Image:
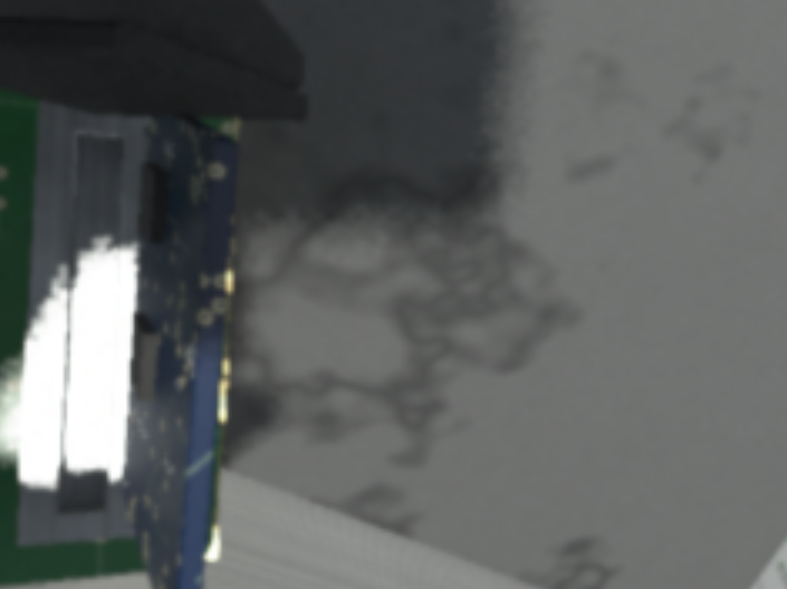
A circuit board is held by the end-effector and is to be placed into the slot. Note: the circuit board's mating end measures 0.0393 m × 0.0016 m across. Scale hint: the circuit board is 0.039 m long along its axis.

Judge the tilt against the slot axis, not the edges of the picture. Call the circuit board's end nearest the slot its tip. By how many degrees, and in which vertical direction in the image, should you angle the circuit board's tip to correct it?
10° down
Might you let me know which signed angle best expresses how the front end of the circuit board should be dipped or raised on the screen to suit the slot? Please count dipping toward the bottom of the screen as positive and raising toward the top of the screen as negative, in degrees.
+10°
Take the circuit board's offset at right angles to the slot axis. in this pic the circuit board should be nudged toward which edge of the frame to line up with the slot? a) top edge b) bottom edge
b
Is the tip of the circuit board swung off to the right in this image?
No.
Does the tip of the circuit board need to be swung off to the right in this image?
Yes.
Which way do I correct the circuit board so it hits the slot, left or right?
left
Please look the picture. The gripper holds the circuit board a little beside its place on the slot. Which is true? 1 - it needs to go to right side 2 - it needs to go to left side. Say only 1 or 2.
2
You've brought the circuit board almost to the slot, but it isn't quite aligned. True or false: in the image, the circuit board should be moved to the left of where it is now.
True
